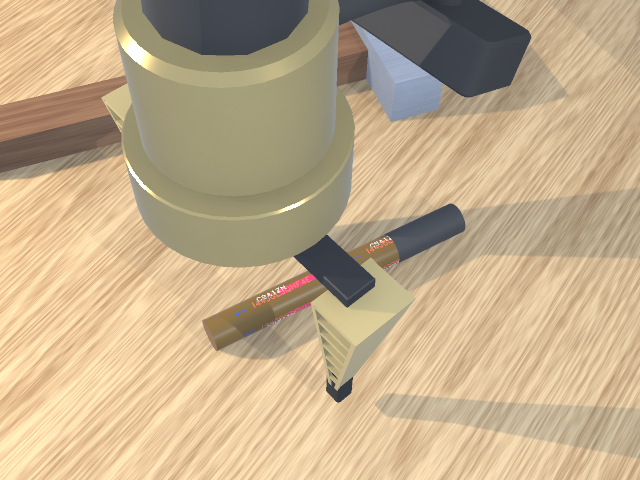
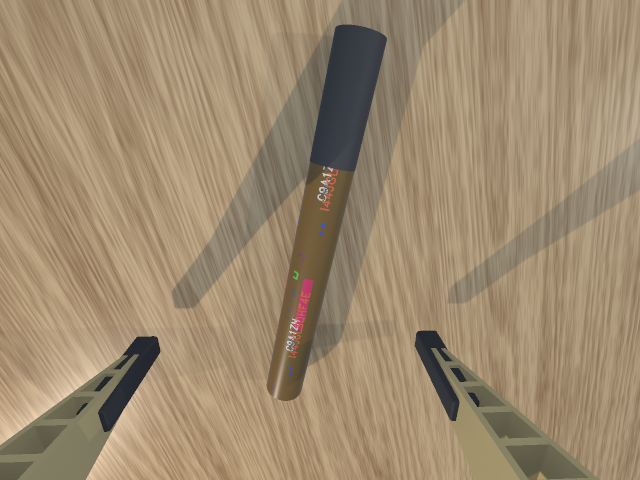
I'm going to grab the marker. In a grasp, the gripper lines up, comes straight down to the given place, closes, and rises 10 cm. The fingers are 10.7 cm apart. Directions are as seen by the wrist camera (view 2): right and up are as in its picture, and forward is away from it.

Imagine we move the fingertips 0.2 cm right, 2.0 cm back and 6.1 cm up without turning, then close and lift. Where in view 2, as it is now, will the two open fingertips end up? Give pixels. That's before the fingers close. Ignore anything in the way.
[138, 189] and [437, 187]

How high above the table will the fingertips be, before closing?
0.7 cm

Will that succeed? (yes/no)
yes

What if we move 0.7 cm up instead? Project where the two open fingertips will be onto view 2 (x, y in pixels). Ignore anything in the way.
[159, 327] and [415, 322]

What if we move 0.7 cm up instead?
[159, 327] and [415, 322]
